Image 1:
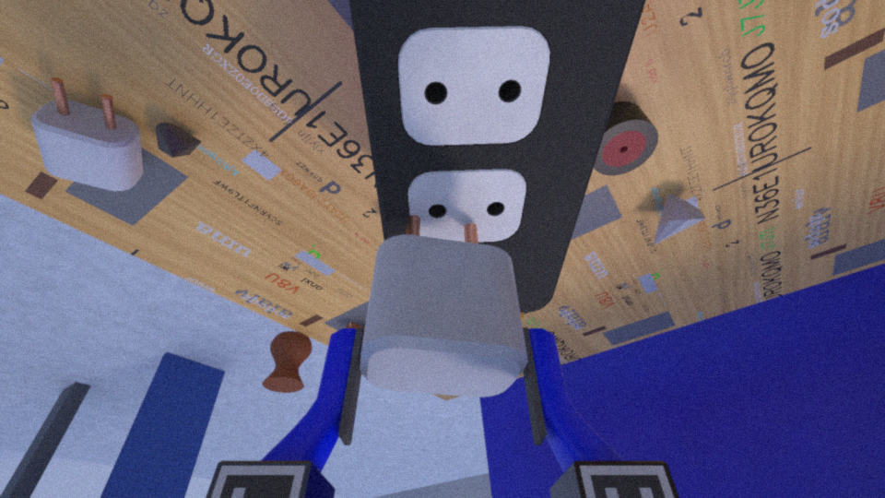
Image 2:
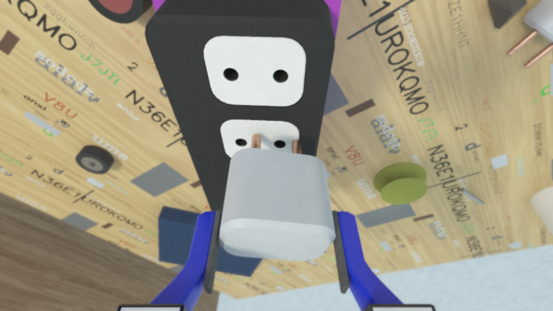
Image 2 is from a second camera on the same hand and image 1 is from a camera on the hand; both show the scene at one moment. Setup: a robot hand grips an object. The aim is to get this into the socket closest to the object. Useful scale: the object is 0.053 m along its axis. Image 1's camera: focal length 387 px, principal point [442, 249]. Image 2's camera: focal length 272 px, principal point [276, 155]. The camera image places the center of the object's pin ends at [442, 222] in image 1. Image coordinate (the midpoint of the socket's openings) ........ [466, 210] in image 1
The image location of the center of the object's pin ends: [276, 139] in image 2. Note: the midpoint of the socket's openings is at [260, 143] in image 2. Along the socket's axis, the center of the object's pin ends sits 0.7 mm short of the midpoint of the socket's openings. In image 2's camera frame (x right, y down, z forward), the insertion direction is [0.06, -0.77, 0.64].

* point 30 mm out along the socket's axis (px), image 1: [478, 279]
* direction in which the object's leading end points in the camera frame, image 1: [0.00, -0.73, 0.68]
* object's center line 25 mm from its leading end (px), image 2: [276, 181]
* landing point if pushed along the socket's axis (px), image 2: [276, 138]
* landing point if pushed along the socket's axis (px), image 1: [442, 221]

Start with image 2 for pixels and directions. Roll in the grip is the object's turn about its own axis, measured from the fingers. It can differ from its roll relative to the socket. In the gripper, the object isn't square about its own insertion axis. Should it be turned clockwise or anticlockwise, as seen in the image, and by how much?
anticlockwise, 11.0°

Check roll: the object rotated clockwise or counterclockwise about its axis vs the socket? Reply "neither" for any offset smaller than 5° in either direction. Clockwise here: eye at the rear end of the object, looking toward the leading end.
clockwise

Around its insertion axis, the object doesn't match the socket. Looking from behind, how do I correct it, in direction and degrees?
Counter-clockwise by 11.0°

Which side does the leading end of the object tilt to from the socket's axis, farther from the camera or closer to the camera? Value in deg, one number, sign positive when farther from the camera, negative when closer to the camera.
3.3

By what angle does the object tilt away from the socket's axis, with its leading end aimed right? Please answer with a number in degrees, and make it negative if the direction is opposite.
-3.1

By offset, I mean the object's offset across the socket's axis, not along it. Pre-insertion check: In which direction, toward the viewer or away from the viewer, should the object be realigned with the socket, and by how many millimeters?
Away from the viewer, 5.1 mm

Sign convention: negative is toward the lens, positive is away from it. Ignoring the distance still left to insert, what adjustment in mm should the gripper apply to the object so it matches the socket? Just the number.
5.1

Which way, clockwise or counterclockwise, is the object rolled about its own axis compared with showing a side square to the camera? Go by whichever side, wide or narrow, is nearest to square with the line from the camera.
clockwise

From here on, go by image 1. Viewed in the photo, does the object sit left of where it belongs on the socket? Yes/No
Yes

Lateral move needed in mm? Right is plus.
8.4 mm
